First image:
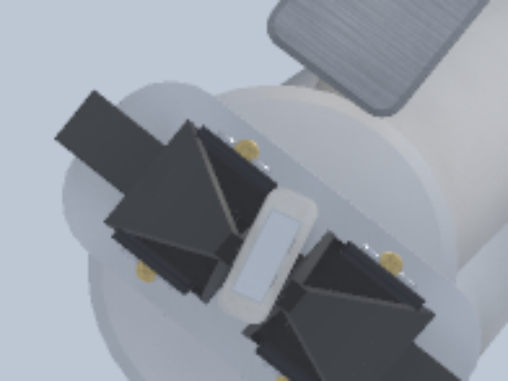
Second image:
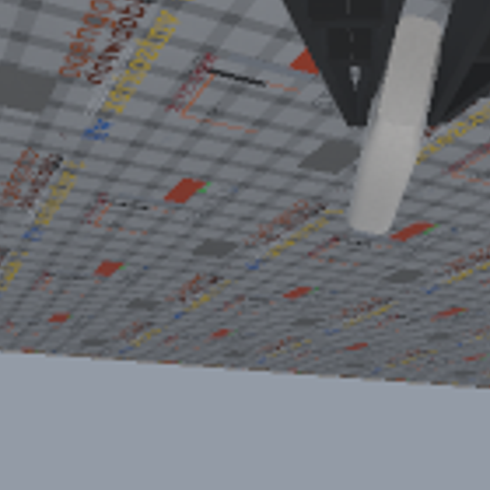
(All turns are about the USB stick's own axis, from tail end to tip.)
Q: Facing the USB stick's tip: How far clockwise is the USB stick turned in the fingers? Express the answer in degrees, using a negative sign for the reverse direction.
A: -14
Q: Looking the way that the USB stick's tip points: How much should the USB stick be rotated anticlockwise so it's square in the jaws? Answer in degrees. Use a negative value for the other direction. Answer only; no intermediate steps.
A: 14
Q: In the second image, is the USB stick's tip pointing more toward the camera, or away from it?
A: away
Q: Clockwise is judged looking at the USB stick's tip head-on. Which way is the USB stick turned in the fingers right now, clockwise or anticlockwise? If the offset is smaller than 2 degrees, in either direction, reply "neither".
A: anticlockwise
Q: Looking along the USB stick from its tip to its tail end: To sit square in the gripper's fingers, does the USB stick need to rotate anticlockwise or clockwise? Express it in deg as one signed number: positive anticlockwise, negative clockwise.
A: -14
